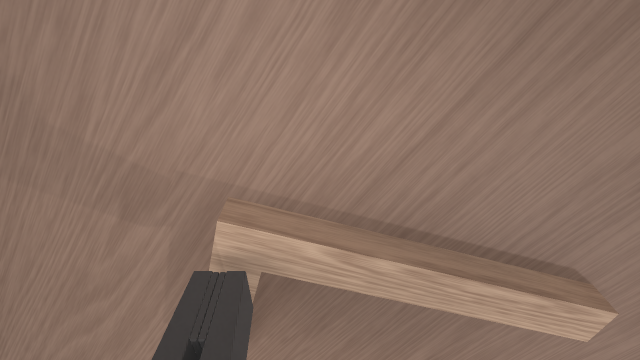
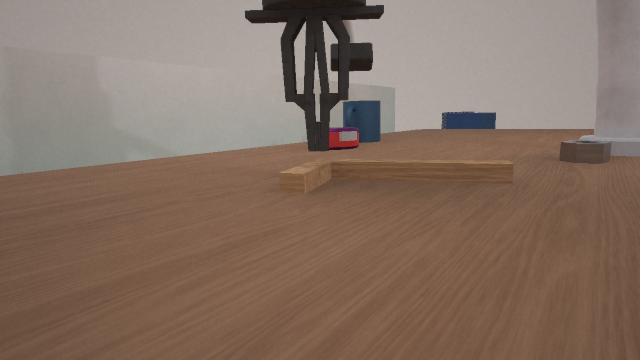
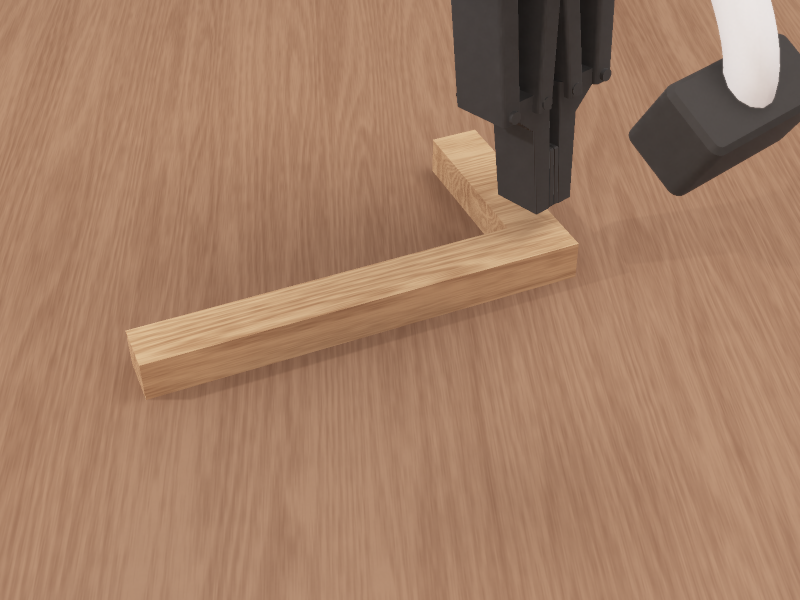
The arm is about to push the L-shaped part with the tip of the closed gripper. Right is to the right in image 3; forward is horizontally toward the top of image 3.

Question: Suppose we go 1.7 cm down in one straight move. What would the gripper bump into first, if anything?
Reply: The L-shaped part
